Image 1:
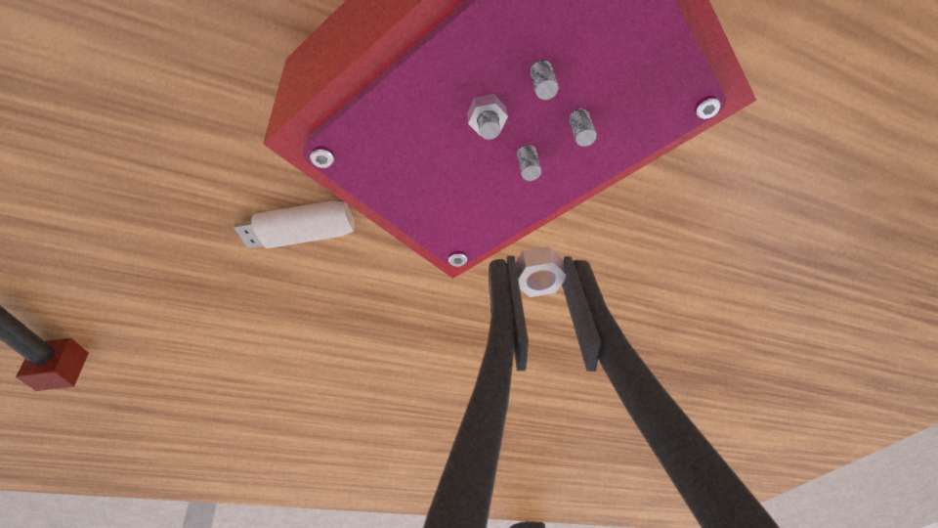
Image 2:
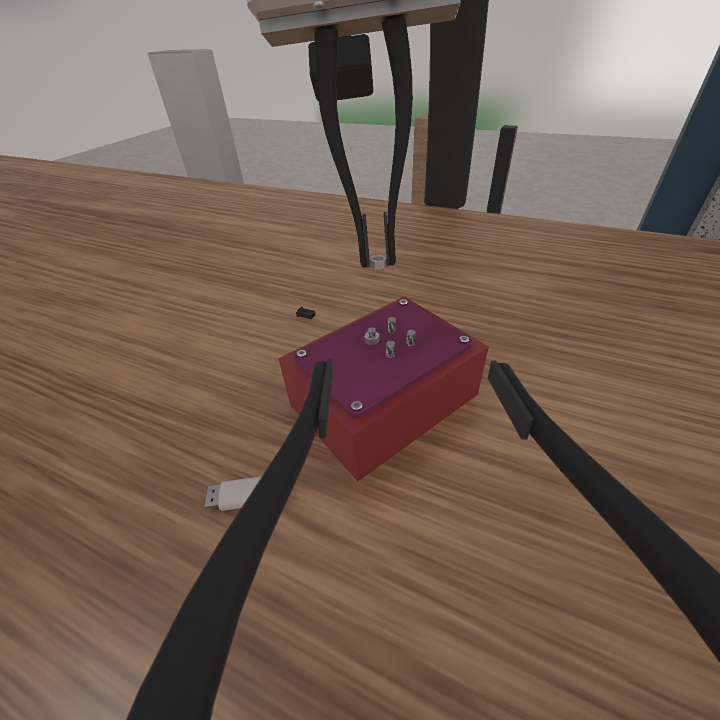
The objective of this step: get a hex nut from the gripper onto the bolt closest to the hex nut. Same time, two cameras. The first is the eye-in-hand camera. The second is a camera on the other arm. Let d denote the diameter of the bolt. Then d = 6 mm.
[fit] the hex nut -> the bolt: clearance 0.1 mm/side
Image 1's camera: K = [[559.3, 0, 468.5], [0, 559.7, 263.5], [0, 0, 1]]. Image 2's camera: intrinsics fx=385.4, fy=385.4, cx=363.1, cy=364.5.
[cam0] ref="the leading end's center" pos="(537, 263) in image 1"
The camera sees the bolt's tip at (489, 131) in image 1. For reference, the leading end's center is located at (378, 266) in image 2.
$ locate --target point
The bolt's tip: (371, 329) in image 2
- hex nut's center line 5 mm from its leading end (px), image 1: (541, 280)
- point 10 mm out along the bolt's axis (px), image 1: (493, 154)
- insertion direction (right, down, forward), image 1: [-0.07, -0.75, 0.65]
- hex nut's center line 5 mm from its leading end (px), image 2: (378, 258)
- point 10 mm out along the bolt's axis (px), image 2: (371, 317)
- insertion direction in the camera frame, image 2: [0.04, 0.74, 0.68]
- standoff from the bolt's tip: 48.1 mm
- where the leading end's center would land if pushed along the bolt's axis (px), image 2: (379, 329)
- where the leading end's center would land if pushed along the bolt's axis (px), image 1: (509, 130)
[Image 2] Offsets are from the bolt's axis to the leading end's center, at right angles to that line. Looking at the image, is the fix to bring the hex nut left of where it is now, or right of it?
The fix is to bring it left.
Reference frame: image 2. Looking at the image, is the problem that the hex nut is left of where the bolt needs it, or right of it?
It's right of it.
